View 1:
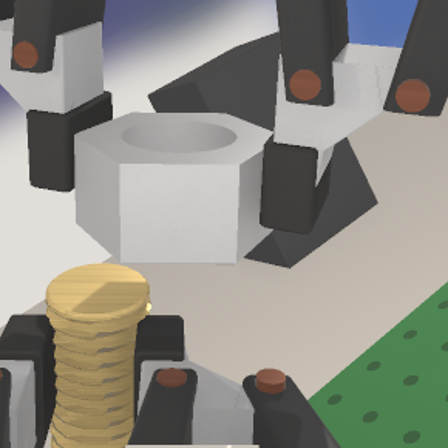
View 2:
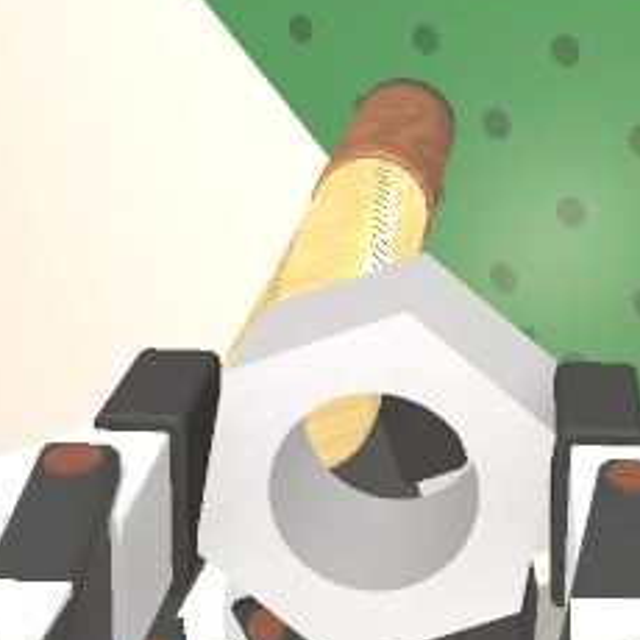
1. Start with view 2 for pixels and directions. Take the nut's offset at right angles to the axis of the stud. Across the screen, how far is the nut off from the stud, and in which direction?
11 mm to the right
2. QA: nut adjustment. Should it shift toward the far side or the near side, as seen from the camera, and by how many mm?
Far side, 9 mm
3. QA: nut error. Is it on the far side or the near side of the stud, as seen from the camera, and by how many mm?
Near side, 9 mm
